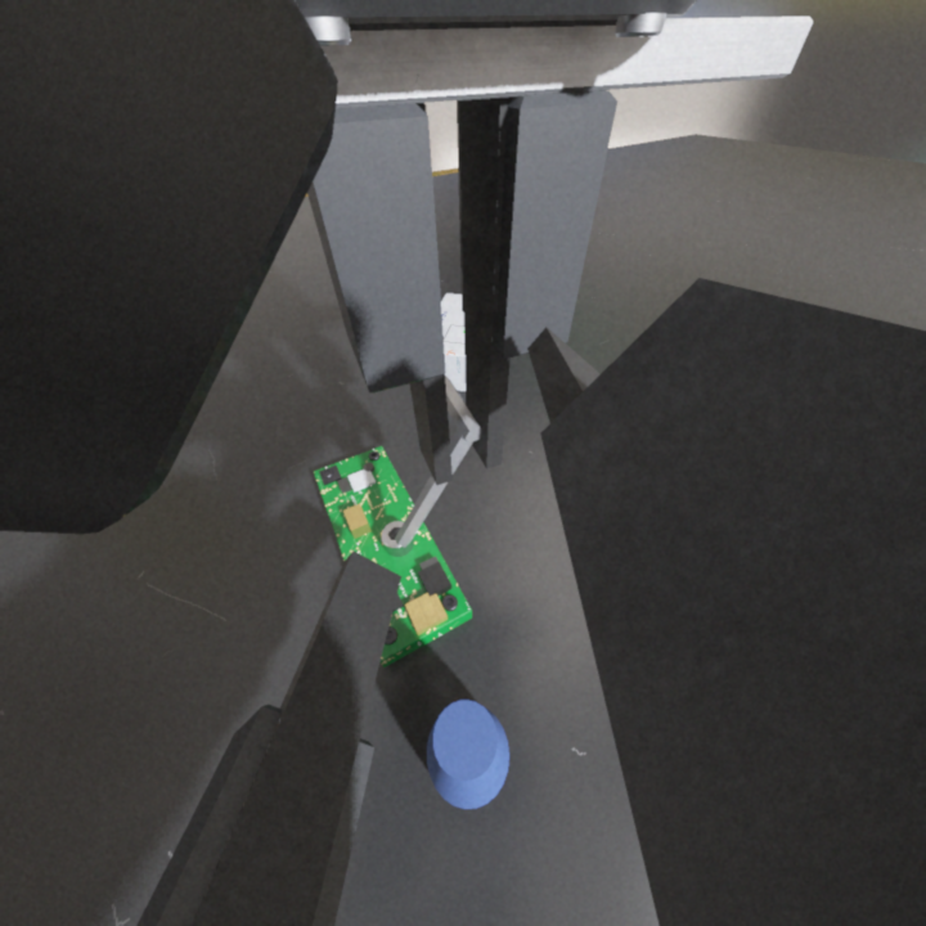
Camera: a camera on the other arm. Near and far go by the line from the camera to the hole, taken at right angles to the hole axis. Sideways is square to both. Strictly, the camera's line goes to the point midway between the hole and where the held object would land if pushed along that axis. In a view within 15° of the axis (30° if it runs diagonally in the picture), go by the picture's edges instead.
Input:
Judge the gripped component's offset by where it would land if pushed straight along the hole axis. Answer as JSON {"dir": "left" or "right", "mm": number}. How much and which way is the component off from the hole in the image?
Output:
{"dir": "right", "mm": 1}
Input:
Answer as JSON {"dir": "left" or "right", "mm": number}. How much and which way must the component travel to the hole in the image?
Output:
{"dir": "left", "mm": 1}
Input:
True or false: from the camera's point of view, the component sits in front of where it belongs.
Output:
True
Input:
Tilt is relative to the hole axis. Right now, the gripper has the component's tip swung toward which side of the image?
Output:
Left
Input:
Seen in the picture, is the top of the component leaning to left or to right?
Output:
right
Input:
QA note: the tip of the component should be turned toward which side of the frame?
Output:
Right
